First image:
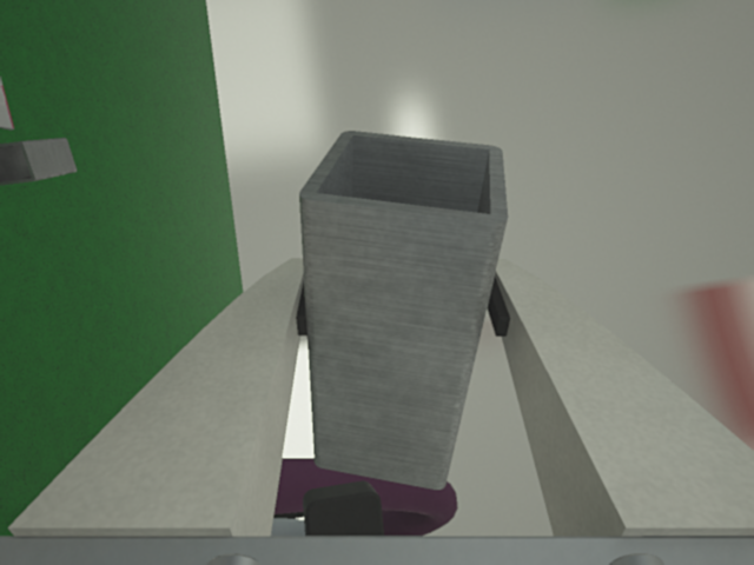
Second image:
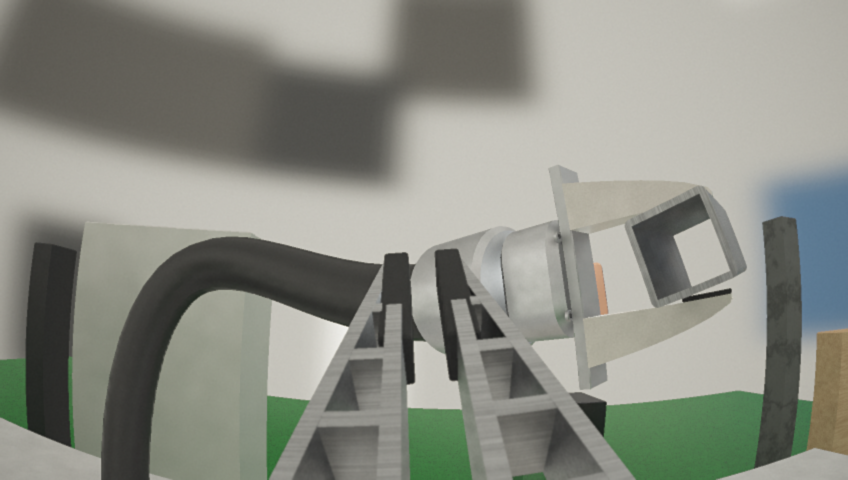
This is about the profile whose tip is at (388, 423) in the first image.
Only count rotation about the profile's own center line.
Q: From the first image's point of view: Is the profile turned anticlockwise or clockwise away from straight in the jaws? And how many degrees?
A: clockwise, 10°
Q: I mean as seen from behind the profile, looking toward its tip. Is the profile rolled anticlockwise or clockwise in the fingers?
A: clockwise
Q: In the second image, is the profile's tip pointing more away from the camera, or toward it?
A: toward
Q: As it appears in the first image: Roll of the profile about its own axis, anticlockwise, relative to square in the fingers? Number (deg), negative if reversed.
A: -10
